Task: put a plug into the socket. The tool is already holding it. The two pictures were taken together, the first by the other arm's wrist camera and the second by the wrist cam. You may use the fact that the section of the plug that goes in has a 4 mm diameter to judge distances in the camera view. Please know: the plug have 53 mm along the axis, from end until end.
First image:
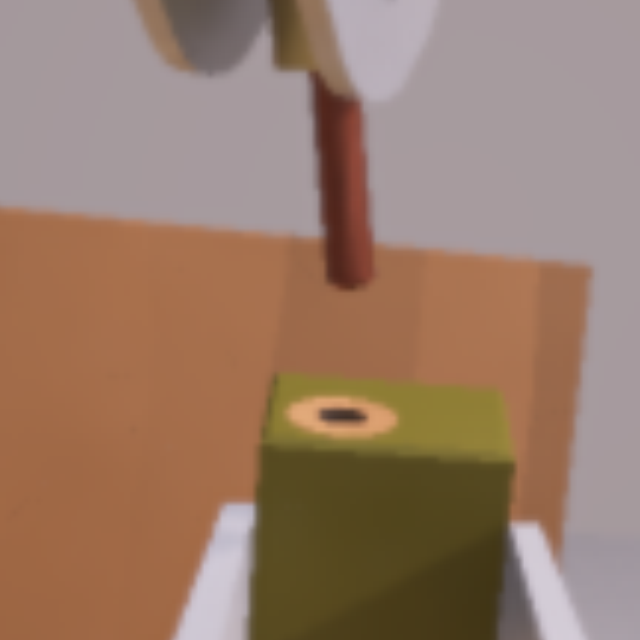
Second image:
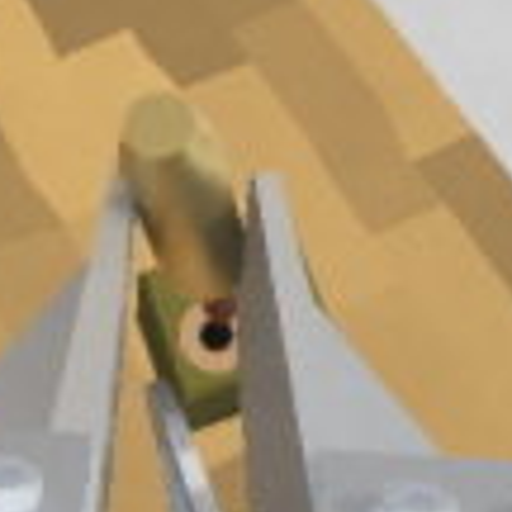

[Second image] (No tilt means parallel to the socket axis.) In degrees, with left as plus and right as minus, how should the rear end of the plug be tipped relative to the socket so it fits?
-9°
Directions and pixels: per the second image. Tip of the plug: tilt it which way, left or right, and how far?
9° to the left
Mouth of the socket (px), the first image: (342, 416)
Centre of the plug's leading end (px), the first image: (351, 285)
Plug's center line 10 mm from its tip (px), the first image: (341, 163)
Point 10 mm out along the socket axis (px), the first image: (351, 300)
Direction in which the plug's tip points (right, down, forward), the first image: [0.07, 0.98, 0.19]
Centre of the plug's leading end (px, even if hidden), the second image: (221, 308)
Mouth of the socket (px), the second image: (216, 335)
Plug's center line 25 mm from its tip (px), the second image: (196, 235)
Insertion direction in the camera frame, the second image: [-0.07, 0.50, 0.86]
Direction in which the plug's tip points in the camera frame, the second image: [0.10, 0.51, 0.86]
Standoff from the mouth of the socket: 11.2 mm
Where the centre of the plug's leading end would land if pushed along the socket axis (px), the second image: (215, 335)
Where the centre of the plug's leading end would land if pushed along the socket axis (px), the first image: (341, 416)
